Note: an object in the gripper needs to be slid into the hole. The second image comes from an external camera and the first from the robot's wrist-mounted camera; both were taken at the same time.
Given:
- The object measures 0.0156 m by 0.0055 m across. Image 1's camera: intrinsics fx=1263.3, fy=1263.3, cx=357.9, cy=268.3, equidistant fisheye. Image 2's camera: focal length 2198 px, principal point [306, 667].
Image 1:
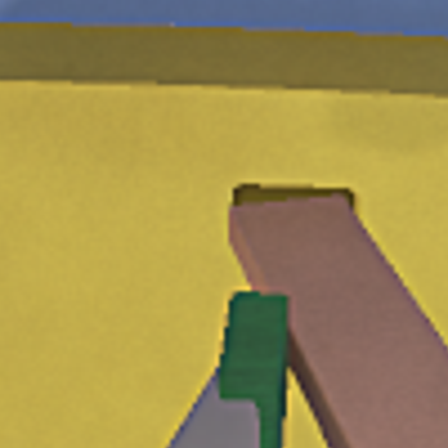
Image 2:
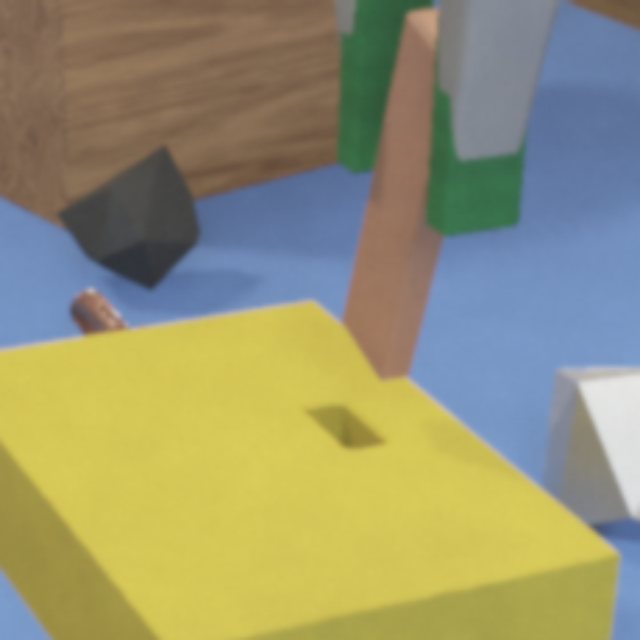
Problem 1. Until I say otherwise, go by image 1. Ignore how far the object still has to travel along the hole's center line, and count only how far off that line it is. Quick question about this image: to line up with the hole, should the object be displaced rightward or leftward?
It should be displaced rightward.

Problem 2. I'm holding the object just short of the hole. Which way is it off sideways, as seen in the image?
Left.

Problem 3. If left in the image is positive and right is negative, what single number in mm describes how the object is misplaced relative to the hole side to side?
+1.0 mm

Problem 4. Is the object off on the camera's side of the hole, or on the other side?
the camera's side

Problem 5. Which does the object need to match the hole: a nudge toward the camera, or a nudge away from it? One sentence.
It needs a nudge away from the camera.

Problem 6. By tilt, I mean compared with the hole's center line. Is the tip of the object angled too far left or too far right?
Too far left

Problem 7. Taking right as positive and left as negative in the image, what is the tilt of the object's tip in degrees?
-17.6°

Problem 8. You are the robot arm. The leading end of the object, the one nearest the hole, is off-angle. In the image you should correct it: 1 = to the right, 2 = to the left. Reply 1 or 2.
1
